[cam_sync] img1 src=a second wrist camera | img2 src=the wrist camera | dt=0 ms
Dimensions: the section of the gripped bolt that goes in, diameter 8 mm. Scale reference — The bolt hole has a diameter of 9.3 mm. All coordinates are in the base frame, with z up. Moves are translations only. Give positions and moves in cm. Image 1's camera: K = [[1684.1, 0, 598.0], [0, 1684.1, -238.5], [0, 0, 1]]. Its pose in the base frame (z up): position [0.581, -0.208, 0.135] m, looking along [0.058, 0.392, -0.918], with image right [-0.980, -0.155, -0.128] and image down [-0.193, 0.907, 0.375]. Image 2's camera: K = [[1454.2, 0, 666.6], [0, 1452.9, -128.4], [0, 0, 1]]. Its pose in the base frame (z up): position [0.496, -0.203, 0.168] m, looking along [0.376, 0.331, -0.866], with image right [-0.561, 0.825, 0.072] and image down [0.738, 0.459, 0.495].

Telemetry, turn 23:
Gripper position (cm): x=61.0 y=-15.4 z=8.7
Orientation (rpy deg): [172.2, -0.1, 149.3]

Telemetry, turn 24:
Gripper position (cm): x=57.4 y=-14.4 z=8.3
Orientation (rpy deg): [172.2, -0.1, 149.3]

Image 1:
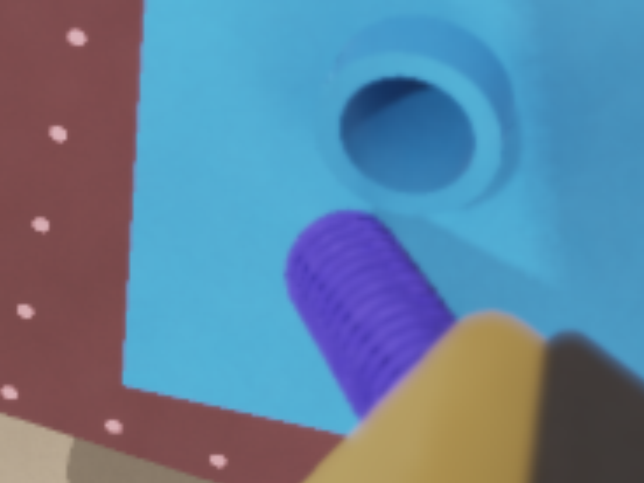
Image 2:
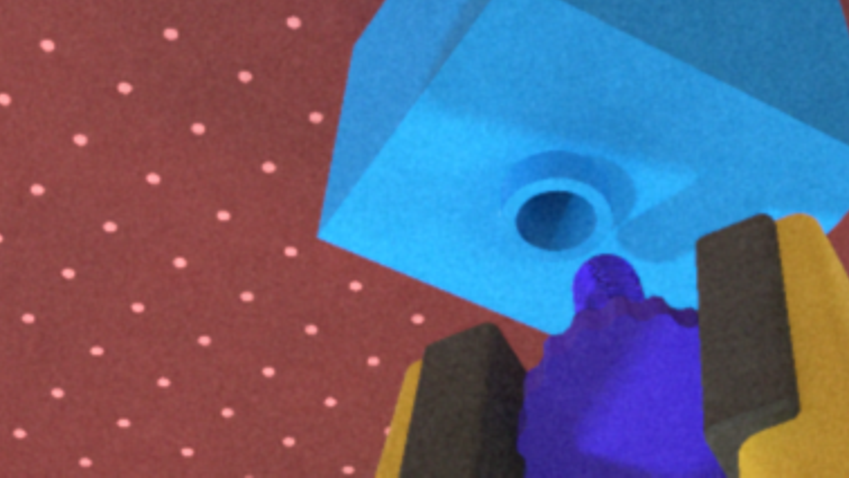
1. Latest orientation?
[172.2, -0.1, 149.3]
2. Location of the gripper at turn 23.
x=61.0 y=-15.4 z=8.7
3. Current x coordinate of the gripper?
57.4
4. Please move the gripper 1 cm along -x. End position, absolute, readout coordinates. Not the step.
x=56.4 y=-14.4 z=8.3
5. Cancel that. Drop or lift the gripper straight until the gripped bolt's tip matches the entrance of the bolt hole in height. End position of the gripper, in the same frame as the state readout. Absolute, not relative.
x=57.4 y=-14.4 z=7.9
